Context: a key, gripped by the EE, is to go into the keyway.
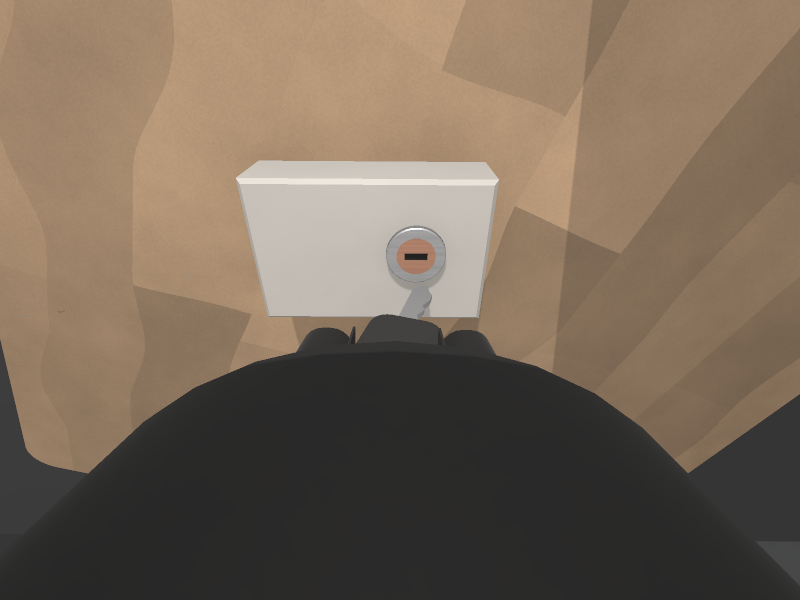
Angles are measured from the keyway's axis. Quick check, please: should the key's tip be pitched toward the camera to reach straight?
Yes
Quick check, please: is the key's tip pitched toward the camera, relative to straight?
No
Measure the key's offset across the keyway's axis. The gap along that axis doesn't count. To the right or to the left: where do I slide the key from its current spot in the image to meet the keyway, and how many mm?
To the left, 2.1 mm
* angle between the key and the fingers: 23 deg
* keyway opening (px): (416, 256)
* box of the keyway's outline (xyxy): [404, 253, 427, 260]
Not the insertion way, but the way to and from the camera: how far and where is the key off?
11.9 mm too far from the camera
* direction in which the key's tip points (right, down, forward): [0.29, -0.53, 0.80]
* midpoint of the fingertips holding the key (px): (396, 347)
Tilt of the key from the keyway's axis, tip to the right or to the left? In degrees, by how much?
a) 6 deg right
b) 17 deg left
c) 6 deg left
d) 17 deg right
d
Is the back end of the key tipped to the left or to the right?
left
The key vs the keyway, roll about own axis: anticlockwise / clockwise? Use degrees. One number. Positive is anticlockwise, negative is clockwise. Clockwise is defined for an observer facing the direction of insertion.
-1
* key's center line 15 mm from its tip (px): (414, 311)
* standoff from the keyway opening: 0.15 cm
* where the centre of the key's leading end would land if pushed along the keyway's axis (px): (424, 286)
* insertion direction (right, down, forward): [0.00, -0.55, 0.83]
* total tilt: 17 deg
